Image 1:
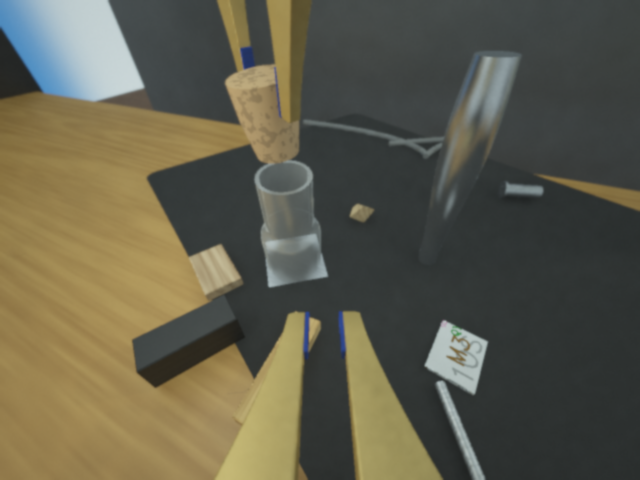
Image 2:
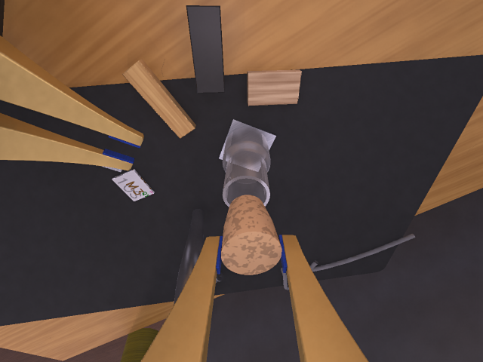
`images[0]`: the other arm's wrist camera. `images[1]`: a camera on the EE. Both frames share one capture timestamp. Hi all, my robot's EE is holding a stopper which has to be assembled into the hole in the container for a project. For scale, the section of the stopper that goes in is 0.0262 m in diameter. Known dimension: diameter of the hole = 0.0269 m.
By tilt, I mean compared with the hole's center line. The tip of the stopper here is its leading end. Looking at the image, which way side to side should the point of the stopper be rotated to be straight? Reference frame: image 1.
Left

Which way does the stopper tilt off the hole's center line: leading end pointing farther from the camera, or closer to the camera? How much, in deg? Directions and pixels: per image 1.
2° closer

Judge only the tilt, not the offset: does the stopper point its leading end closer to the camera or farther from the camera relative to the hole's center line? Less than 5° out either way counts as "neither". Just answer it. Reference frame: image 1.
neither
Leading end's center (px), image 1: (278, 151)
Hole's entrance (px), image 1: (283, 176)
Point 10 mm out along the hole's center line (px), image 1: (281, 160)
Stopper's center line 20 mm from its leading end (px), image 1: (268, 110)
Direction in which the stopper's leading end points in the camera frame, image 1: [0.11, 0.66, 0.74]
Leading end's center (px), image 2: (246, 209)
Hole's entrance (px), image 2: (246, 195)
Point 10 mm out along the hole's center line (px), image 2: (246, 205)
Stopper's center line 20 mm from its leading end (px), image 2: (249, 233)
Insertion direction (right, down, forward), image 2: [0.00, -0.54, 0.84]
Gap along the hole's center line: 15 mm
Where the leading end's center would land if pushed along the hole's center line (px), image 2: (246, 194)
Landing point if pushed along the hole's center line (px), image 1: (281, 176)

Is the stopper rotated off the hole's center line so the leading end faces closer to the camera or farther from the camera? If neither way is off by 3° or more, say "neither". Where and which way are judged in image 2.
Farther

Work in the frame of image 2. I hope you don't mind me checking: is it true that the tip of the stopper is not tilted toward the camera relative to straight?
Yes
